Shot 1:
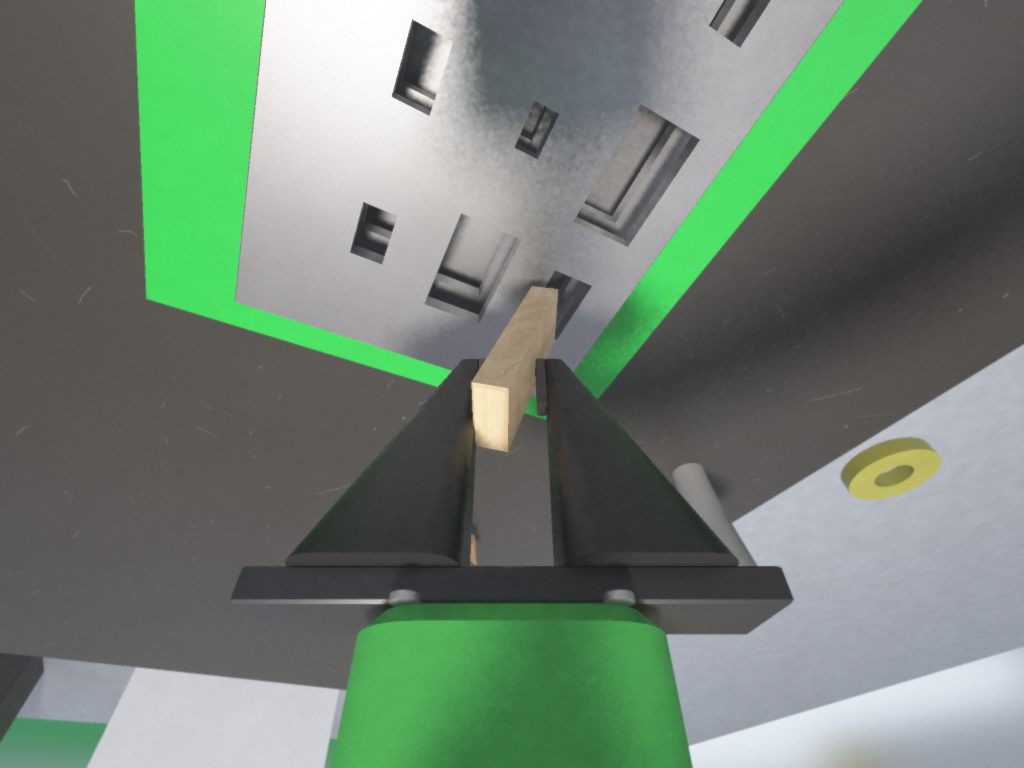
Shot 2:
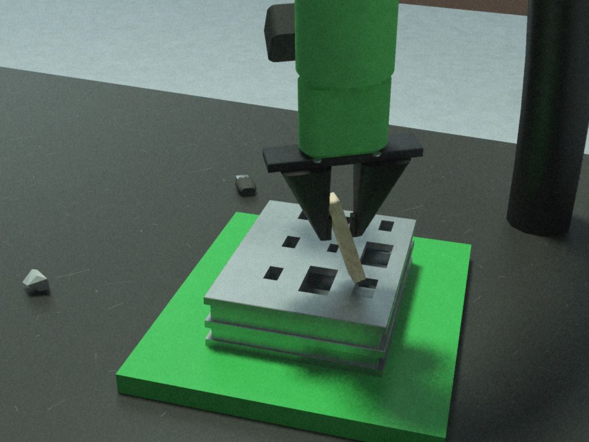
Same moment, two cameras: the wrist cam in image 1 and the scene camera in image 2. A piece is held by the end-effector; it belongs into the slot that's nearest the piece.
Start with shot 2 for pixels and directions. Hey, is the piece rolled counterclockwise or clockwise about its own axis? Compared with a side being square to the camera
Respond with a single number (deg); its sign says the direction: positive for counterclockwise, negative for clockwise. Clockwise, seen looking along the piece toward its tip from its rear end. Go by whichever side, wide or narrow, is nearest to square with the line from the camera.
6
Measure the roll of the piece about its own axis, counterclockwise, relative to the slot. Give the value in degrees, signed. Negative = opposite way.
26
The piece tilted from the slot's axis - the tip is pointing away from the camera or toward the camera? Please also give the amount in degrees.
toward, 2 degrees
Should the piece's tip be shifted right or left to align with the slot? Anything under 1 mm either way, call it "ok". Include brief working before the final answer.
Tip at (357, 275), slot at (364, 287)
Gap along the axis ≈ 7.4 mm
Pushed straight in, it lands at (356, 285)
Its miss has a component of 8.6 px left
Scale that way ≈ 1.59 px/mm
Offset = 8.6 / 1.59 = 5.4 mm
Answer: right
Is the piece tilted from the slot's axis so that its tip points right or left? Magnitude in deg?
right, 20 degrees
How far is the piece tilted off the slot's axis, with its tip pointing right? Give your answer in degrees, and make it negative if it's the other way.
20
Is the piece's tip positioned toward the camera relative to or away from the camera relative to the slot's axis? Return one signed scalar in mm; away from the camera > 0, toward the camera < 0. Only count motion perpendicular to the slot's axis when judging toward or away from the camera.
1.0
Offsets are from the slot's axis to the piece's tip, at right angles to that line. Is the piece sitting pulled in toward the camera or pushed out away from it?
Pushed out away from the camera, 1.0 mm.
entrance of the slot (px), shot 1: (555, 307)
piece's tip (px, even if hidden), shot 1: (543, 313)
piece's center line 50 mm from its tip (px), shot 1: (496, 406)
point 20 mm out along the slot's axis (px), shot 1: (564, 344)
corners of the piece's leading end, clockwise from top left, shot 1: (534, 287), (556, 290), (553, 338), (532, 335)
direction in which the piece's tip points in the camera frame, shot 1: [0.27, -0.54, 0.80]
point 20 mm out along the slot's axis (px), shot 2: (366, 260)
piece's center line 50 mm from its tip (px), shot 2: (333, 205)
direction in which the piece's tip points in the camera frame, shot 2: [0.32, 0.87, 0.38]
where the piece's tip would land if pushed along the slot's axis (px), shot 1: (541, 300)
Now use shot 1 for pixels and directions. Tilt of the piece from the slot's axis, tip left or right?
right
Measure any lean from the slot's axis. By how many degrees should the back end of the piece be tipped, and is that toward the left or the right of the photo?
16°, toward the right.
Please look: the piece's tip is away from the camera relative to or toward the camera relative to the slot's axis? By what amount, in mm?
toward, 3.6 mm
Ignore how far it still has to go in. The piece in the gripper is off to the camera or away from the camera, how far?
To the camera, 3.6 mm.
